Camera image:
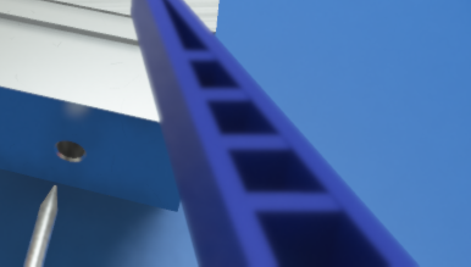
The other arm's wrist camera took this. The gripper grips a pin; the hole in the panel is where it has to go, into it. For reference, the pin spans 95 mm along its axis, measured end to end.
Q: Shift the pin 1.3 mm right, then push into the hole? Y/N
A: Yes. It's already straight, so go ahead.
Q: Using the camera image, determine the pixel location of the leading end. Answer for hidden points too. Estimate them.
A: (55,185)
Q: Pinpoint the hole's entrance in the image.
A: (69,151)
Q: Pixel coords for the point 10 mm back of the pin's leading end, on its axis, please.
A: (45,222)
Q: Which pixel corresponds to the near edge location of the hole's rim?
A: (72,143)
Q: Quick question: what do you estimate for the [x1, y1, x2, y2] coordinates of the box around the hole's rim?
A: [56, 142, 83, 160]
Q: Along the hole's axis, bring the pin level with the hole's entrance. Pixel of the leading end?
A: (65,149)
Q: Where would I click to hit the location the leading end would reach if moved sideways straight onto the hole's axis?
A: (60,188)
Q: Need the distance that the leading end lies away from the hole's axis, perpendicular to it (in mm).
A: 1.3
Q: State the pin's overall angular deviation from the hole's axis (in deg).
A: 0
